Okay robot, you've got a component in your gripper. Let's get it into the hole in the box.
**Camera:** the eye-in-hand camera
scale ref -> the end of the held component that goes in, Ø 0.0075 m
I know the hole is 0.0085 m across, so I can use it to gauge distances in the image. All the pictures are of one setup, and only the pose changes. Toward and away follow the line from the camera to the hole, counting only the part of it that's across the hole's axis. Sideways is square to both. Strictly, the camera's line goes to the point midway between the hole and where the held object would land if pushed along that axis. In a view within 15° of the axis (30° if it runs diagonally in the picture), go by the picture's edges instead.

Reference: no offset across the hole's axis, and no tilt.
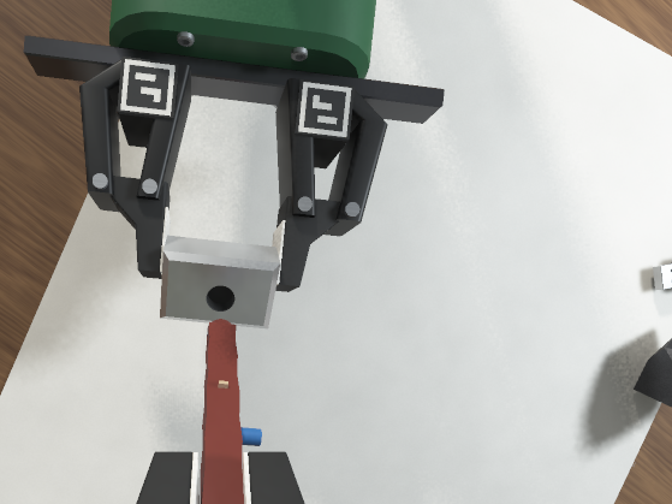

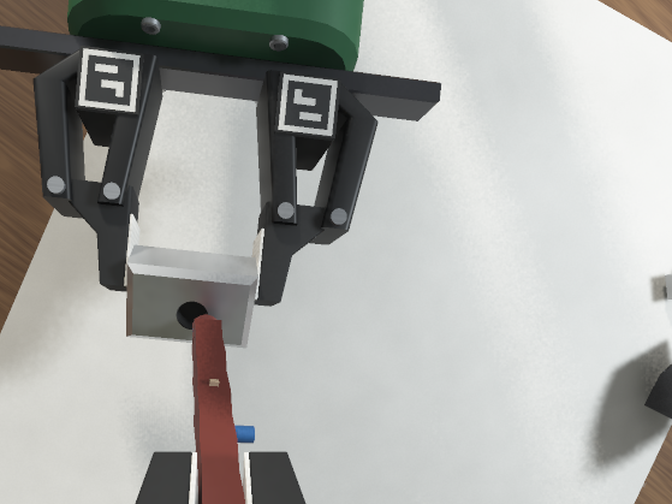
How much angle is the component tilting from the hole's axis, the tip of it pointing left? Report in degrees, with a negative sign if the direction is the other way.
4
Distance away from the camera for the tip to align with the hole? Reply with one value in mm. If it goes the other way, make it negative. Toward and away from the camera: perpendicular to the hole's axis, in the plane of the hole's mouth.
-1.1
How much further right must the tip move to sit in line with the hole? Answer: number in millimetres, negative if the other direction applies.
-4.0
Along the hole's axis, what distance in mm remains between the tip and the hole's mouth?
3.1 mm

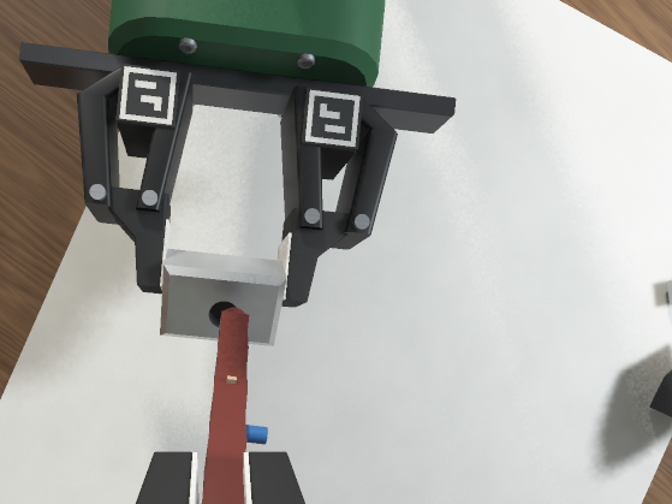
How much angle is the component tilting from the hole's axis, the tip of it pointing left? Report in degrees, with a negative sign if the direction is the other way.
-4
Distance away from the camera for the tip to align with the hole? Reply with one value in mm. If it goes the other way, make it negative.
4.2
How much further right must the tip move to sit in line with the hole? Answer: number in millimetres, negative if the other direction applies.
-2.9
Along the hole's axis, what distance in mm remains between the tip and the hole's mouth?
10.8 mm

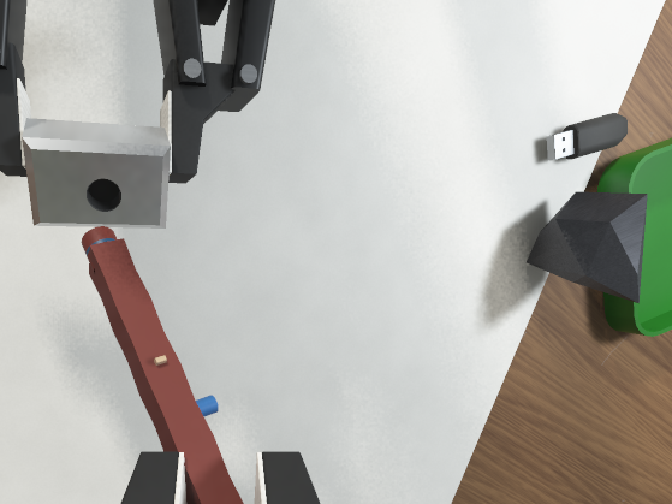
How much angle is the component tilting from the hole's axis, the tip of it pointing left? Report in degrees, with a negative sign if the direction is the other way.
17
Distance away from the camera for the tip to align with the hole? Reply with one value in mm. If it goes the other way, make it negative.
3.4
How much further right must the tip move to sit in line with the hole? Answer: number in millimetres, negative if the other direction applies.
2.0
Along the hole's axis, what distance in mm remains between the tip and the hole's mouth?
28.3 mm

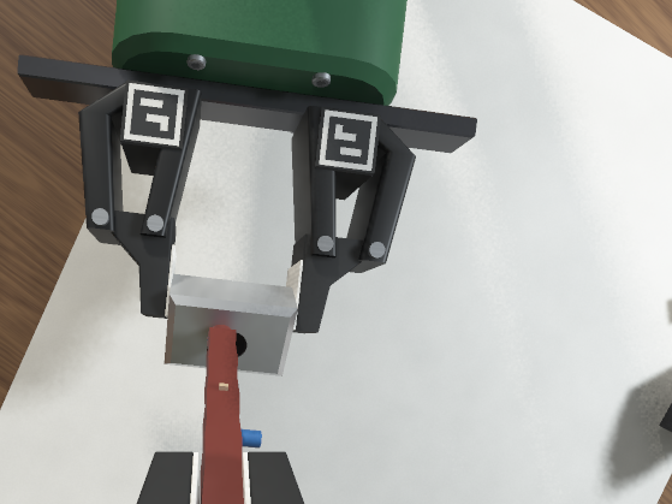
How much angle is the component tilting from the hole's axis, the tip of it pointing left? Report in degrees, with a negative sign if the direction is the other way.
0
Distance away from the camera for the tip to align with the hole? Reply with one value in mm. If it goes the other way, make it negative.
3.5
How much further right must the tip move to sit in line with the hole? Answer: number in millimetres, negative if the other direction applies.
2.9
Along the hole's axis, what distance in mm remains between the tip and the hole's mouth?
0.3 mm

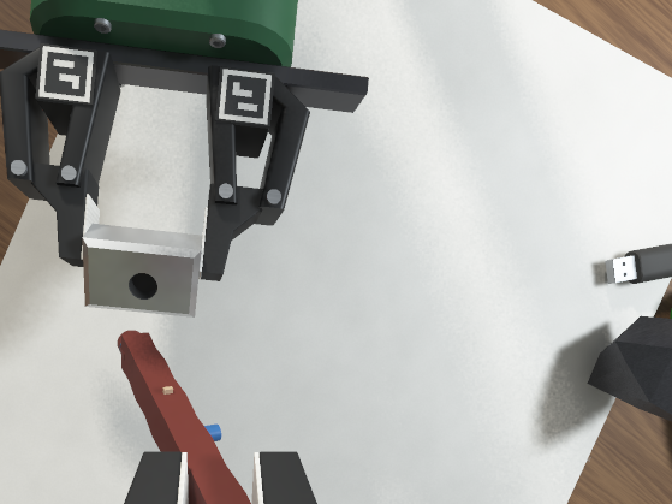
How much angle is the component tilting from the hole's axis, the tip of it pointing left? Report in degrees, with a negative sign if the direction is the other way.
21
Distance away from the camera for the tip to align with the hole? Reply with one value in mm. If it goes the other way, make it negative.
-4.8
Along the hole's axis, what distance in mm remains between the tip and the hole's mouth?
26.0 mm

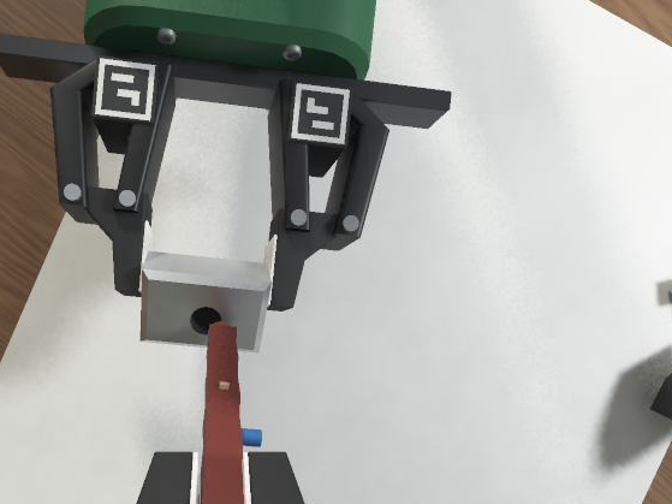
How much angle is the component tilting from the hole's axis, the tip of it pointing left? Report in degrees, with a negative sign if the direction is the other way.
0
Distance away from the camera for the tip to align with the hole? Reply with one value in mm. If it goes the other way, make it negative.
-1.5
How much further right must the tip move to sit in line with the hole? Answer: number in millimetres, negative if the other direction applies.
-4.5
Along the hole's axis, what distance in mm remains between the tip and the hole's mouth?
3.7 mm

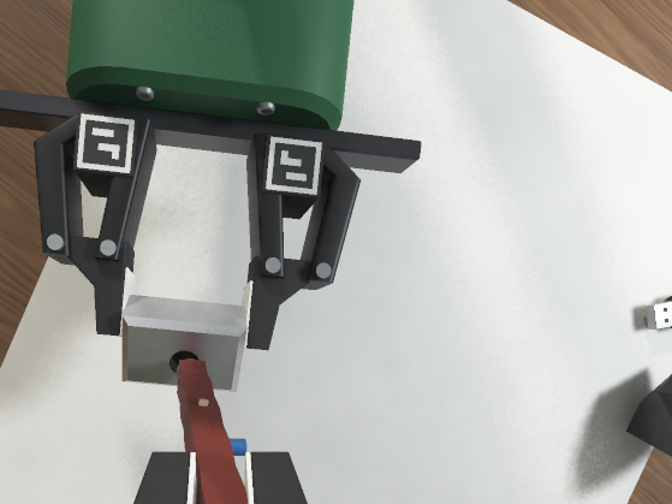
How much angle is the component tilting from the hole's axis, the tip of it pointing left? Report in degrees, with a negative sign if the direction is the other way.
6
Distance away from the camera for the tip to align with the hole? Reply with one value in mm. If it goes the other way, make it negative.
0.3
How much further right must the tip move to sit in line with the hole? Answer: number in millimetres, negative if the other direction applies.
-1.6
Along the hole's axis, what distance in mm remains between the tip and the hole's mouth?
3.8 mm
